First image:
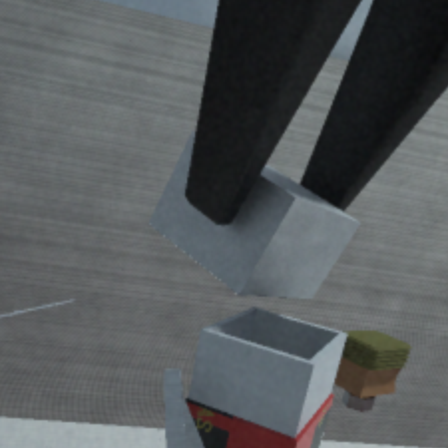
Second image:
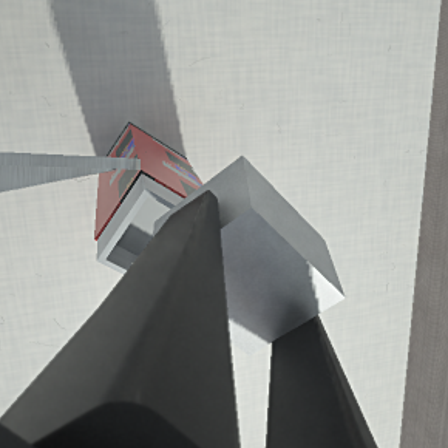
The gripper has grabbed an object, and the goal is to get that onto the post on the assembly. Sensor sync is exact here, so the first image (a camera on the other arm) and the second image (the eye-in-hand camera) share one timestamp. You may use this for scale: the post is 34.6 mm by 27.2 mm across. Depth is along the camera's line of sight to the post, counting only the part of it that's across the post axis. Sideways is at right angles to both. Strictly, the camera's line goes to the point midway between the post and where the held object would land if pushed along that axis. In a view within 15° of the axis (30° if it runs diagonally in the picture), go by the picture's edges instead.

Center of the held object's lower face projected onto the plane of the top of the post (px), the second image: (233, 217)
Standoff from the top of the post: 11.4 mm
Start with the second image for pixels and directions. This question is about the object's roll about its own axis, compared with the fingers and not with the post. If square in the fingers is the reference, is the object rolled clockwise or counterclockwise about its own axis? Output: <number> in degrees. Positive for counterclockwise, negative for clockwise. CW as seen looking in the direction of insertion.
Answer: 2.4
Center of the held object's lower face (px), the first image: (234, 263)
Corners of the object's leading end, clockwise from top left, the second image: (154, 221), (242, 154), (324, 239), (242, 293)
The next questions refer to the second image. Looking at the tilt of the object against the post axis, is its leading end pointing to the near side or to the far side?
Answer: Near side
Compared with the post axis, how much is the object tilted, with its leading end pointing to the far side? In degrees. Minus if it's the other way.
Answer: -12.2
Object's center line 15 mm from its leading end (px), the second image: (247, 264)
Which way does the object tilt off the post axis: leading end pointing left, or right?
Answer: Right
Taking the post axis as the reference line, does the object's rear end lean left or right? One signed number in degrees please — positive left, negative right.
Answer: 14.4
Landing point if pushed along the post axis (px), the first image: (226, 304)
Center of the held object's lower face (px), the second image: (242, 230)
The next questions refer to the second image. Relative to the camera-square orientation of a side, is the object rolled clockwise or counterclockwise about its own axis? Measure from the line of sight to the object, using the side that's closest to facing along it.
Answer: Counterclockwise
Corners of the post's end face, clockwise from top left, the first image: (200, 329), (253, 306), (347, 333), (314, 364)
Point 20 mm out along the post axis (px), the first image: (298, 251)
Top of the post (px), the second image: (168, 250)
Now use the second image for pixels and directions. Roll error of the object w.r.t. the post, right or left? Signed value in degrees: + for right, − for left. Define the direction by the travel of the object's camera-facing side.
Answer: 12.2
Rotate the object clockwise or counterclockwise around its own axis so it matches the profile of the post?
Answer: Counterclockwise
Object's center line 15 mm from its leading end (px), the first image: (262, 214)
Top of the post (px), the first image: (279, 331)
